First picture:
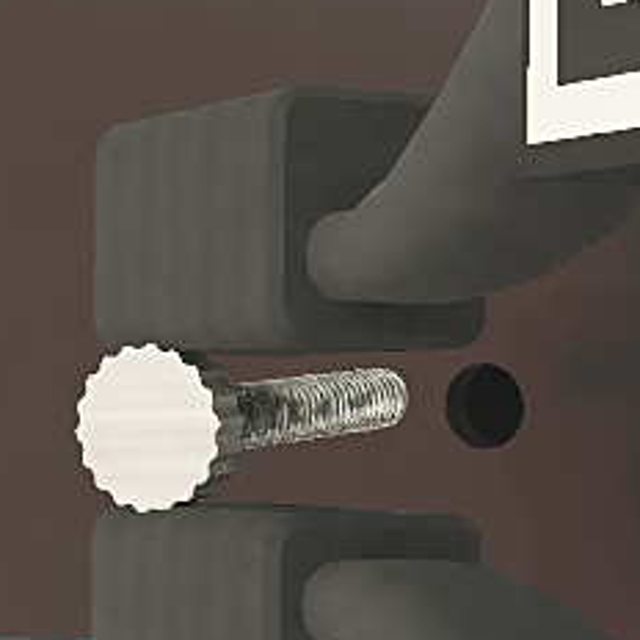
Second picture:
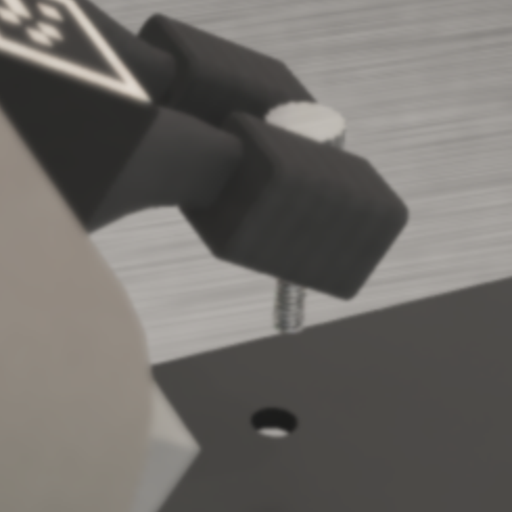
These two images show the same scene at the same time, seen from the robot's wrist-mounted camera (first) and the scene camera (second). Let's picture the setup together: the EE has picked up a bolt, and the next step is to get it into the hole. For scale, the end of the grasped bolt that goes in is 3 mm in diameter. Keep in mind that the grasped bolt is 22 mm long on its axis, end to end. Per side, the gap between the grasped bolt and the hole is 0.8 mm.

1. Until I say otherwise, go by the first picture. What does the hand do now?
Move the bolt 0.0011 m down in the image. Then guide it straight in.
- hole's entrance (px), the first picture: (484,406)
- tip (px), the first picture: (382,397)
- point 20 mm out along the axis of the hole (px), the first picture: (302,432)
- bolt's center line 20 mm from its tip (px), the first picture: (170,425)
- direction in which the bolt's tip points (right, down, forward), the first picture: [0.56, -0.07, 0.82]
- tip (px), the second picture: (287,325)
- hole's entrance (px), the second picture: (274,421)
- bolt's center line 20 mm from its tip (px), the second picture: (303,140)
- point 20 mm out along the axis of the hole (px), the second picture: (289,246)
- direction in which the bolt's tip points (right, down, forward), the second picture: [0.00, 0.82, 0.57]
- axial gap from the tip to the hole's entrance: 0.0120 m
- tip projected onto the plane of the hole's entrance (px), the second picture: (278,428)
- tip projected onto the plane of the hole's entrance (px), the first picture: (485,384)
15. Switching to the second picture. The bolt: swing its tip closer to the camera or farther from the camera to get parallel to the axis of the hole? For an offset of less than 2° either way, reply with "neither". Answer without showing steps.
neither
